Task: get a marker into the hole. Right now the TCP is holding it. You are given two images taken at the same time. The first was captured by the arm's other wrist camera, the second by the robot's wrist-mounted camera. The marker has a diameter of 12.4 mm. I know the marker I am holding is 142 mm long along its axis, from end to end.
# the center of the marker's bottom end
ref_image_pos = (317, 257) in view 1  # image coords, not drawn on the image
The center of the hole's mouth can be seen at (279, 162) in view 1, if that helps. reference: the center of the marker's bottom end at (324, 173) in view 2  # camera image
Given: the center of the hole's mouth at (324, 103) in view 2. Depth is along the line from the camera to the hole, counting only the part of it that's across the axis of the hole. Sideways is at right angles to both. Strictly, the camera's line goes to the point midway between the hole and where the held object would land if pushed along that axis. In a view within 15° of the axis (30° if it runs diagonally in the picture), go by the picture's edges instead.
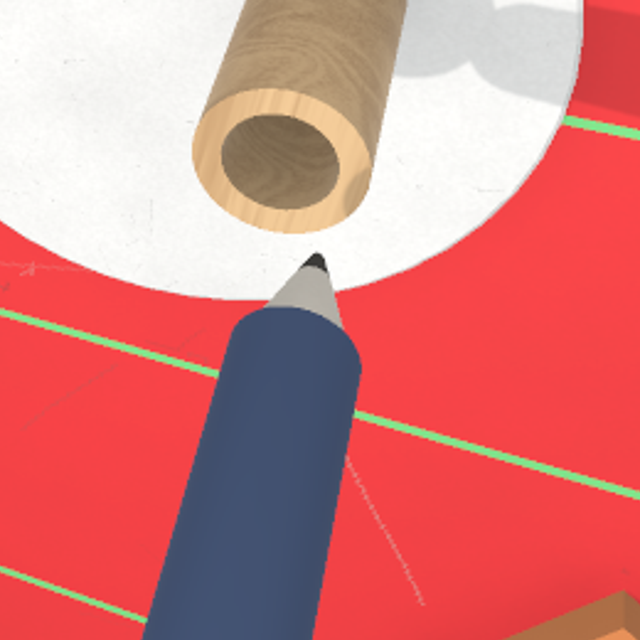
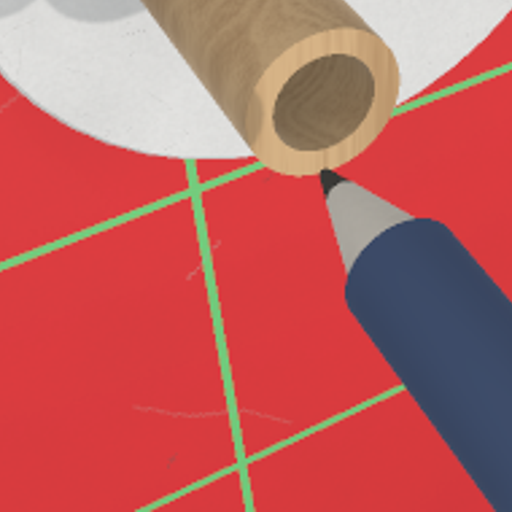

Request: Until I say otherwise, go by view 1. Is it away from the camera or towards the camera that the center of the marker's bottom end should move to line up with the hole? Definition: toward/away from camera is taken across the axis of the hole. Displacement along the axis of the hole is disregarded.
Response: Towards

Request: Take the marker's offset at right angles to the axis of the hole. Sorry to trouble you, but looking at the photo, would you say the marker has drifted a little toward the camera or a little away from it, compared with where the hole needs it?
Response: away
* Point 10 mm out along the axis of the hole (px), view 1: (265, 208)
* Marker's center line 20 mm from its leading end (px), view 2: (411, 284)
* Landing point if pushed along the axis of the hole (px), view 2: (272, 107)
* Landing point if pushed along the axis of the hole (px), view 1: (333, 190)

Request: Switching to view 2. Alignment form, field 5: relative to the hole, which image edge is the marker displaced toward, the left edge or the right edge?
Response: Left edge

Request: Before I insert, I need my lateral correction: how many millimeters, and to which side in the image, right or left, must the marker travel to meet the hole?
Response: 4.8 mm, right
